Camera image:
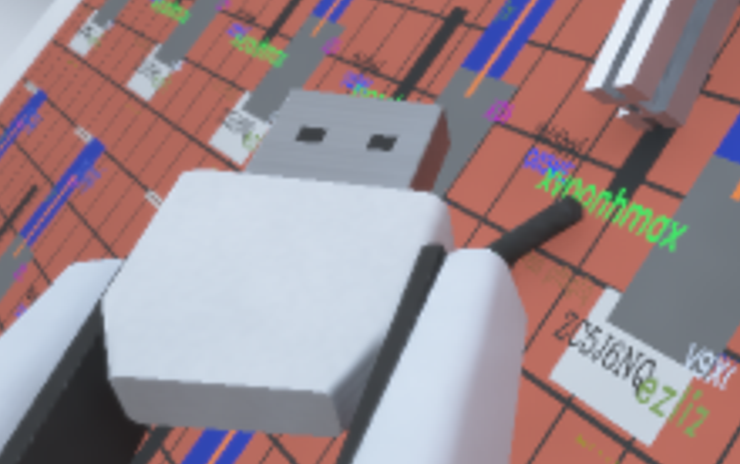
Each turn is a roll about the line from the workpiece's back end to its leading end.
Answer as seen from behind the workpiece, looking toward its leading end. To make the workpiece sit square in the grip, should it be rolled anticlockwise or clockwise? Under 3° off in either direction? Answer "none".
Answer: anticlockwise
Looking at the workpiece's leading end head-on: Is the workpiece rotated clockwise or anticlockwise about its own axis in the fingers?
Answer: anticlockwise
